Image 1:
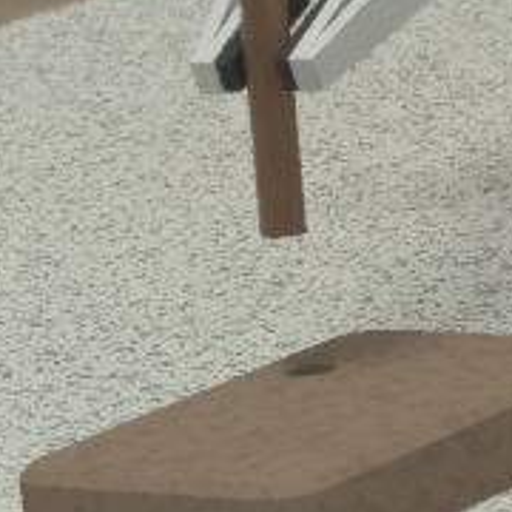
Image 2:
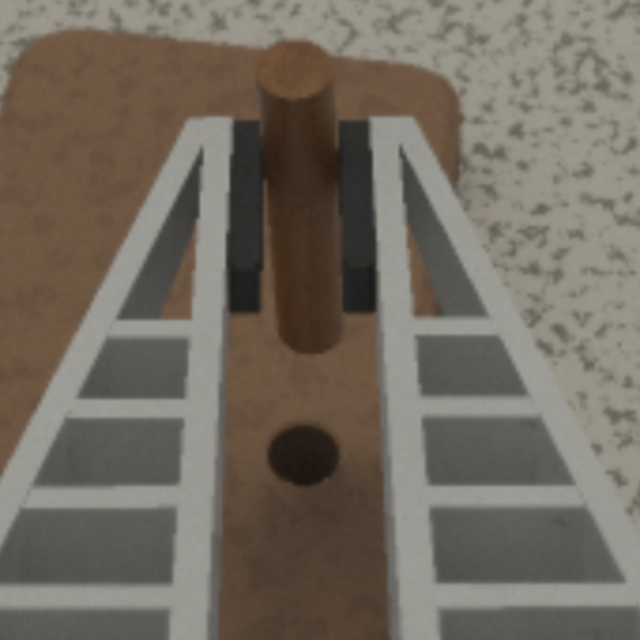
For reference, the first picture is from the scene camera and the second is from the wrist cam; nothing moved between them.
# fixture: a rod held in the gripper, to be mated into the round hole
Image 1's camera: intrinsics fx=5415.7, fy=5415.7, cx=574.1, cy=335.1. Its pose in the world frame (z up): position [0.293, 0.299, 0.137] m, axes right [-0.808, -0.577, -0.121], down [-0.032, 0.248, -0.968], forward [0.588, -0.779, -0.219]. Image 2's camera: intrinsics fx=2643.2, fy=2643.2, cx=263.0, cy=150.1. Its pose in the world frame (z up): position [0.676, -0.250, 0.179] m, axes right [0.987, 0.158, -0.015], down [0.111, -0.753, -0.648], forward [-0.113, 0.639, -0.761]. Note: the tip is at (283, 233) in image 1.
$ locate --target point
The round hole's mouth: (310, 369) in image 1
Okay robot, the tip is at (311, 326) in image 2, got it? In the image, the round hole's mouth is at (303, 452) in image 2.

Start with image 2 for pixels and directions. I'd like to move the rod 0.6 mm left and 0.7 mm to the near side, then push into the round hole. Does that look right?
No. Swing the rod's rear end 2° right, pivoting on its tip. Then make that move, and guide it straight in.
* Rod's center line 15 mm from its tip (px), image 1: (271, 95)
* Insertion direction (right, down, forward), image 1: [0.12, 0.97, 0.22]
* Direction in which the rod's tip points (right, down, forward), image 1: [0.07, 0.97, 0.21]
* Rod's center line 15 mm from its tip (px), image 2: (303, 199)
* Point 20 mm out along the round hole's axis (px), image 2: (302, 294)
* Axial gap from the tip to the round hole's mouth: 15.2 mm
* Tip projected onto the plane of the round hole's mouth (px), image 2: (311, 444)
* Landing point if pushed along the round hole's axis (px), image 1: (302, 371)
